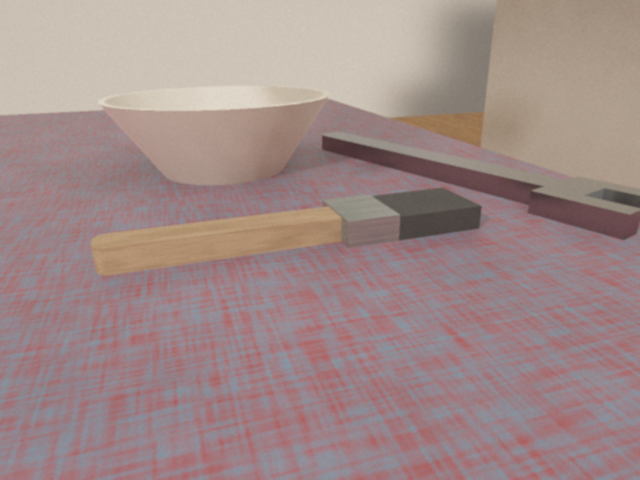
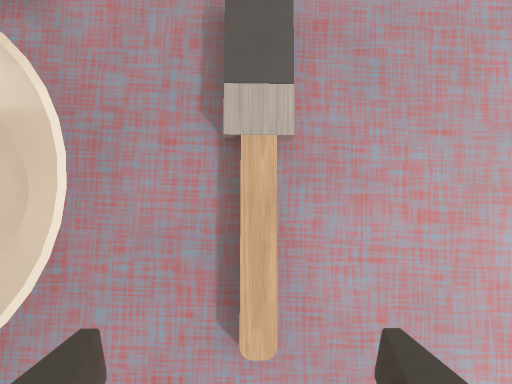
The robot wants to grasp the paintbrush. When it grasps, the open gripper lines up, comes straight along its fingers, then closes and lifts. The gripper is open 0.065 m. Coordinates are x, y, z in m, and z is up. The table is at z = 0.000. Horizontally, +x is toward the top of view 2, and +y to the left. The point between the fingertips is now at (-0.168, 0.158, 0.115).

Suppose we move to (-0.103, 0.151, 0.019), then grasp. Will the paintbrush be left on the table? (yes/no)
yes
